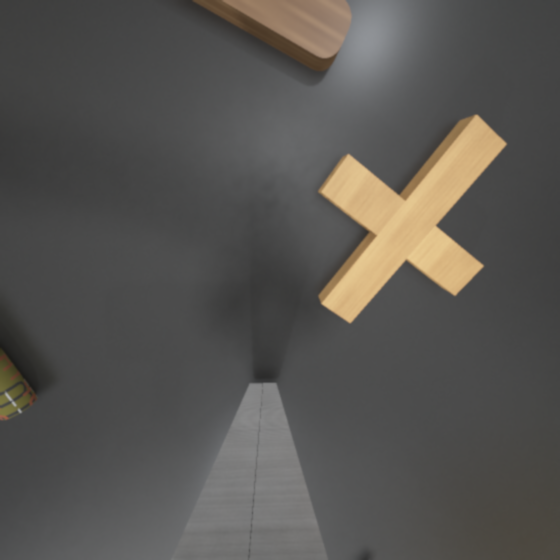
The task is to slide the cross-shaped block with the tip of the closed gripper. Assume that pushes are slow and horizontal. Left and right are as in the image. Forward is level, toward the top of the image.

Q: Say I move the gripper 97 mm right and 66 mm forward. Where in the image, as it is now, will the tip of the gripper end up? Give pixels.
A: (464, 273)

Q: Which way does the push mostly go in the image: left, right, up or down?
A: right

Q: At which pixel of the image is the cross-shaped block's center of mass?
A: (401, 229)

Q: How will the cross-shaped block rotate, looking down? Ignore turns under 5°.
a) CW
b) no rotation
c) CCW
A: c

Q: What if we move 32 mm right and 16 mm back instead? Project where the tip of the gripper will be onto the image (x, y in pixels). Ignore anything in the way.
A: (321, 413)

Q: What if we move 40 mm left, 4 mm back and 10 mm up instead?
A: (185, 413)

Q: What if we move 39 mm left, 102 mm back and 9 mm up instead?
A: (203, 536)

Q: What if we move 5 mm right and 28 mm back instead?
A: (272, 430)

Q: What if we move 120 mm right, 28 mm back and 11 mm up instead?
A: (484, 445)
